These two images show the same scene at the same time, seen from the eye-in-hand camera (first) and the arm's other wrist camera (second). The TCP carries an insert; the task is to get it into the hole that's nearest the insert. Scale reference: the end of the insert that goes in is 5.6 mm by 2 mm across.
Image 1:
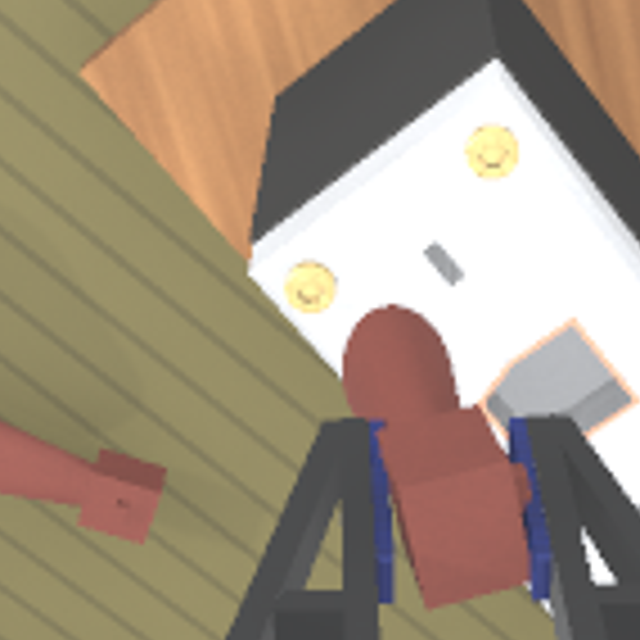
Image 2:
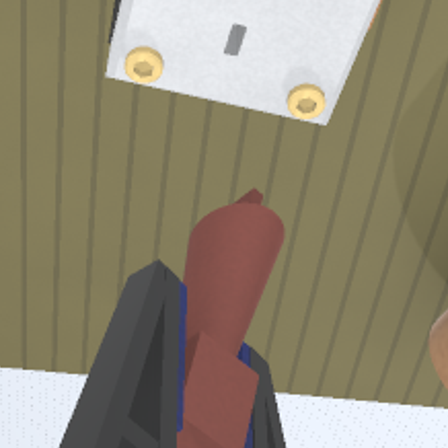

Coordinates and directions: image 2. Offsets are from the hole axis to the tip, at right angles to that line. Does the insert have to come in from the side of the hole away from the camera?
Yes

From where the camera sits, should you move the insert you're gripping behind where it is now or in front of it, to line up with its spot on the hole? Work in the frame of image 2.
In front

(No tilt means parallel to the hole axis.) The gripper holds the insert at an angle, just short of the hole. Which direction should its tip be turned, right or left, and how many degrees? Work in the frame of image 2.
Left, 9.8 degrees

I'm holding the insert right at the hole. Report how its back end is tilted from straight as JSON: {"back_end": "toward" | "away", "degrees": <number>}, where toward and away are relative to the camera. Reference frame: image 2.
{"back_end": "toward", "degrees": 3.4}

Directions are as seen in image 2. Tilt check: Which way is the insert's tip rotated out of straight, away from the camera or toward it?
The tip is rotated 3.4° away from the camera.

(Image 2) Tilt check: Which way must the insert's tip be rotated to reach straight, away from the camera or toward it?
The tip must be rotated 3.4° toward the camera.

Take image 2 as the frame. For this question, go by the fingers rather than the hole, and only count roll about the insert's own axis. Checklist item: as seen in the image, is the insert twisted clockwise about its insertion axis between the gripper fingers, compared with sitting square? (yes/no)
No

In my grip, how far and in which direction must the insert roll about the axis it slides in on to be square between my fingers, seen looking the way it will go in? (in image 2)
12.0° clockwise

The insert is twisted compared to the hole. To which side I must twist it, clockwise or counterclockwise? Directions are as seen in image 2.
Counterclockwise

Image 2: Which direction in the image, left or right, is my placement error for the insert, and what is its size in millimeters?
Right, 1.8 mm
